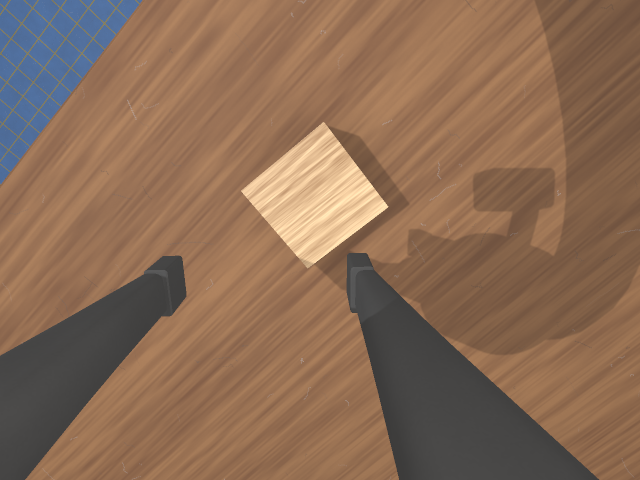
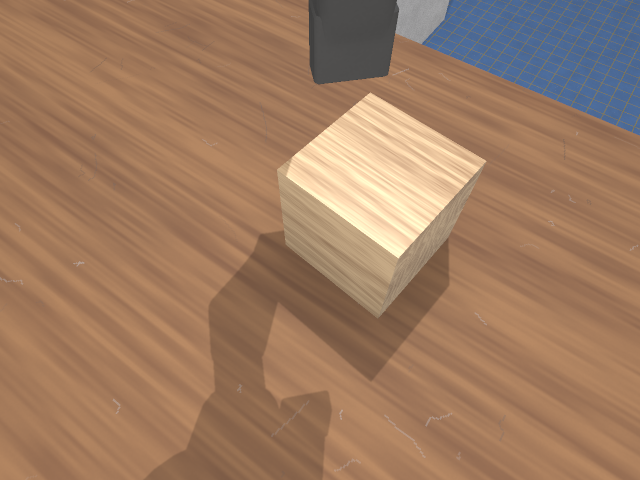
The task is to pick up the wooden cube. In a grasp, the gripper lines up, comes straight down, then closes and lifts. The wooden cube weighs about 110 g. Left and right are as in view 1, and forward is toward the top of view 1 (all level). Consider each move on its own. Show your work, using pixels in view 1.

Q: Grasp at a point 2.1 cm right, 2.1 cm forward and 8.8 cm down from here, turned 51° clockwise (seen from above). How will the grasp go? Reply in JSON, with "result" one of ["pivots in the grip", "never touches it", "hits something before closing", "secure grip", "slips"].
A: Open fingertips: (279, 148) and (348, 230)
Their height above the table: 2.9 cm
Way in: clear.
The fingers overlap it by 2.8 cm from their tips.
Width at the pads: 5.7 cm
Once gripped, the pads press on it head-on.
Weight: about 110 g
Center of mass: (315, 191), 0.1 cm horizontally from the middle of where it's gripped
The pads can hold that.
Answer: {"result": "secure grip"}

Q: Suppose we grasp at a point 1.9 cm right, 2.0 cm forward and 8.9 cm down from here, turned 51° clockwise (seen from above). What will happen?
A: Open fingertips: (277, 150) and (346, 231)
Their height above the table: 2.7 cm
Way in: clear.
The fingers overlap it by 3.0 cm from their tips.
Width at the pads: 5.7 cm
Once gripped, the pads press on it head-on.
Weight: about 110 g
Center of mass: (315, 191), 0.2 cm horizontally from the middle of where it's gripped
The pads can hold that.
Answer: It's held firmly, and lifts cleanly.

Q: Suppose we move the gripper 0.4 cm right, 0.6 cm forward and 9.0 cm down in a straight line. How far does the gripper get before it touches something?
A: Path of the gripper's tip: (266, 275) to (289, 214)
Height above the table: 11.7 cm to 2.6 cm
After 6.1 cm, a finger hits the wooden cube at (343, 240).
Answer: About 6.1 cm

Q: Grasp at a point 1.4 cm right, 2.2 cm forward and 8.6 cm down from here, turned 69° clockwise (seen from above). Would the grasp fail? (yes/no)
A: Open fingertips: (283, 138) and (323, 239)
Their height above the table: 3.1 cm
Way in: a finger hits the wooden cube at (331, 250).
Answer: yes

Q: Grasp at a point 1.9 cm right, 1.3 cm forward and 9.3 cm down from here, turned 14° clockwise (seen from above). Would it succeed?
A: Open fingertips: (261, 191) and (363, 213)
Their height above the table: 2.4 cm
Way in: a finger hits the wooden cube at (255, 185).
Answer: No

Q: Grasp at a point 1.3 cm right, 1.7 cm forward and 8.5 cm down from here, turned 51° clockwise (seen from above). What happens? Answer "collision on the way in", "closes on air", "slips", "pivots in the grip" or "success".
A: Open fingertips: (266, 156) and (336, 238)
Their height above the table: 3.1 cm
Way in: clear.
The fingers overlap it by 2.6 cm from their tips.
Width at the pads: 5.7 cm
Once gripped, the pads press on it head-on.
Weight: about 110 g
Center of mass: (315, 191), 0.8 cm horizontally from the middle of where it's gripped
The pads can hold that.
Answer: success

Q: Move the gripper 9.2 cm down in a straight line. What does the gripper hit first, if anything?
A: Path of the gripper's tip: (266, 275) to (283, 222)
Height above the table: 11.7 cm to 2.4 cm
After 6.0 cm, a finger hits the wooden cube at (338, 244).
Answer: The wooden cube
